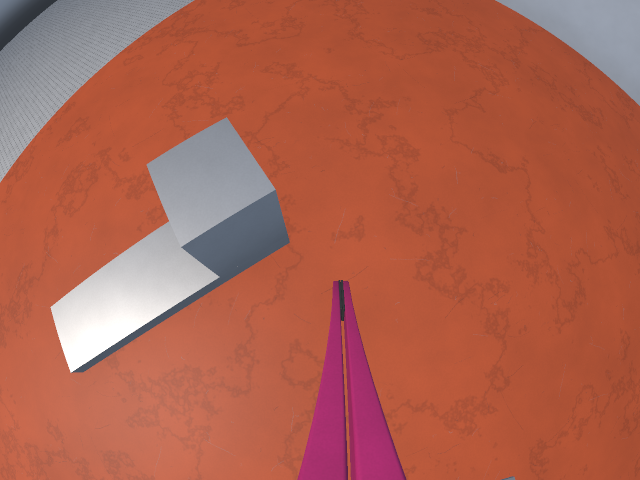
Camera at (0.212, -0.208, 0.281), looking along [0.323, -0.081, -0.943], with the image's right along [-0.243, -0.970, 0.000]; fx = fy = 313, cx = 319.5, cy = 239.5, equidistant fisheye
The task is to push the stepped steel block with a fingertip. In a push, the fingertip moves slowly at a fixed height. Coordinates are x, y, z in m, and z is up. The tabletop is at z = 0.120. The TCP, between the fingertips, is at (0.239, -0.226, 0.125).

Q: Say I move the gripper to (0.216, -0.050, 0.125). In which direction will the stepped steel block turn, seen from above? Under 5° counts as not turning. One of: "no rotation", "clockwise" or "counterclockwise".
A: no rotation
